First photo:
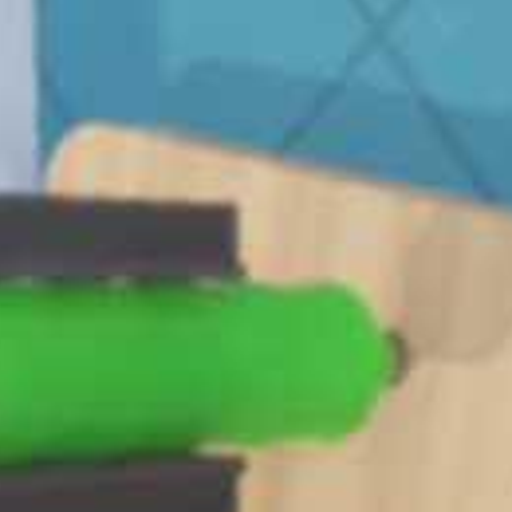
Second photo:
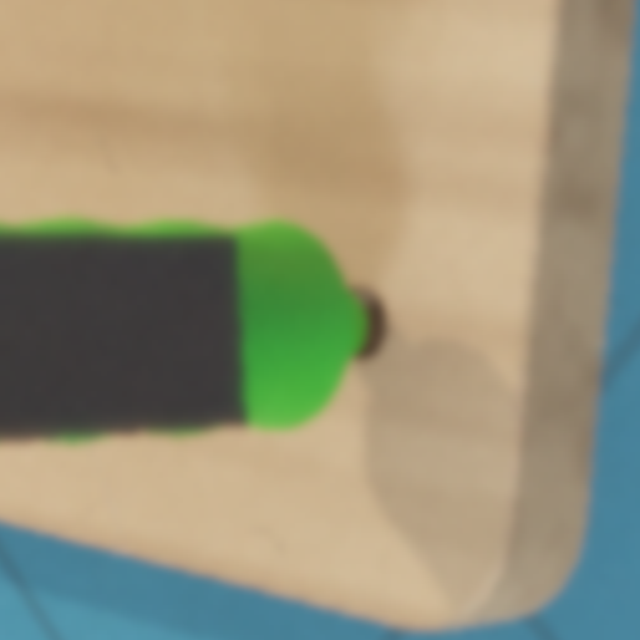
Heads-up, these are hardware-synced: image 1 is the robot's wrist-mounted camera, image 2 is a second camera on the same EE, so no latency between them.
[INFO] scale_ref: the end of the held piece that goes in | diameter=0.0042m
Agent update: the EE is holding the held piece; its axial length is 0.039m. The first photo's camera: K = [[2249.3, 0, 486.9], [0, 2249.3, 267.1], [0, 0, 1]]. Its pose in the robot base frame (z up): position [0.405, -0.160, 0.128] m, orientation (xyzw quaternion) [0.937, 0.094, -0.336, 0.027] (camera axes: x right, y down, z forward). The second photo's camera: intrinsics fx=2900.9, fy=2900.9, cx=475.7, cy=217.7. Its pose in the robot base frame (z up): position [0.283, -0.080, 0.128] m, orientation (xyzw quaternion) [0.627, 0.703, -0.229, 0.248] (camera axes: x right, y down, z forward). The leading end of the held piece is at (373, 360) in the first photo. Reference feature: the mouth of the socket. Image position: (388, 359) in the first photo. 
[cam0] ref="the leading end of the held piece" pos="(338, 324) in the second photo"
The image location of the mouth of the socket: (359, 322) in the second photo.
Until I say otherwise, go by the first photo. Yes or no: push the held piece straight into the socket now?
Yes. It's lined up and straight, so guide it straight in.
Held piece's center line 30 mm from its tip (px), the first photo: (43, 370)
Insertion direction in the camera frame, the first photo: [0.64, 0.01, 0.77]
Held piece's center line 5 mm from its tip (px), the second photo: (276, 325)
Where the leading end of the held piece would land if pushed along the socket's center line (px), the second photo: (358, 323)
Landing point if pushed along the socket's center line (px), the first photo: (388, 359)

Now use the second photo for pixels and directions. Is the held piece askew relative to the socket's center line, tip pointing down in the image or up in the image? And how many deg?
0°
